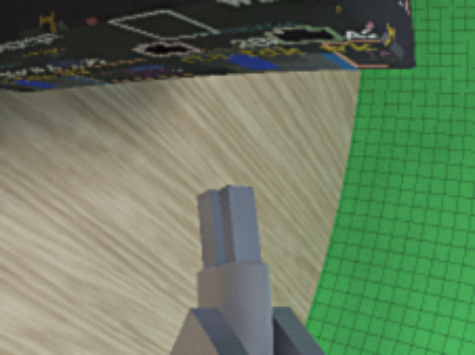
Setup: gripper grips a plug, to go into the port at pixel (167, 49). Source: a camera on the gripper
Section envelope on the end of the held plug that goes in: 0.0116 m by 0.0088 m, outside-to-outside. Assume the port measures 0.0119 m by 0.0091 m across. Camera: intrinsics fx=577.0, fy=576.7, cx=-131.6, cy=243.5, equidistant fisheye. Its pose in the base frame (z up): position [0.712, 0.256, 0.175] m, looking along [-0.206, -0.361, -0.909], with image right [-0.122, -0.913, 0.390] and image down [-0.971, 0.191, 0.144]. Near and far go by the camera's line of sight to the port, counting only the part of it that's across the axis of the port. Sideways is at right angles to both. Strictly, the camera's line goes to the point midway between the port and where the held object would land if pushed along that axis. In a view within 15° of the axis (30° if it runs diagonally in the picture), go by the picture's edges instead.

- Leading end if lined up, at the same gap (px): [163, 187]
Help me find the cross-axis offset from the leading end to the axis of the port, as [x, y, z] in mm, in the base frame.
[-0.1, -0.6, -16.7]
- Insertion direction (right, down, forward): [0.04, -0.99, -0.14]
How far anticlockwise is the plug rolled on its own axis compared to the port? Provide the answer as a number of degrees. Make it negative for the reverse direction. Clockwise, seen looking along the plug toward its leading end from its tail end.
23
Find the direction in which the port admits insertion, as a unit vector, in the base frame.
[0.99, -0.17, 0.00]
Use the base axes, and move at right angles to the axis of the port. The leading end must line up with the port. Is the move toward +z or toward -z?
-z
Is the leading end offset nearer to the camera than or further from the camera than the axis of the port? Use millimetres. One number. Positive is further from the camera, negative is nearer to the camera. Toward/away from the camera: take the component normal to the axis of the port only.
-10.0
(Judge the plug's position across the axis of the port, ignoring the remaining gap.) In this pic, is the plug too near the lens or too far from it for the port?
Too near
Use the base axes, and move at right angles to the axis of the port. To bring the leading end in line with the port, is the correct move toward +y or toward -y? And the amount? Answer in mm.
-y, 0.6 mm
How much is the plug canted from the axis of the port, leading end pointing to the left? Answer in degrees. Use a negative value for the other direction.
11
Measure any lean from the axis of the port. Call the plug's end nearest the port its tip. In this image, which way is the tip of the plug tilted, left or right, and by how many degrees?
Left, 11 degrees
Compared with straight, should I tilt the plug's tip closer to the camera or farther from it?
Closer to the camera.
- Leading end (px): [224, 193]
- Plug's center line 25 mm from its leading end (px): [234, 319]
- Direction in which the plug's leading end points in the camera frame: [0.02, -0.98, 0.19]
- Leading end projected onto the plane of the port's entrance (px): [227, 42]
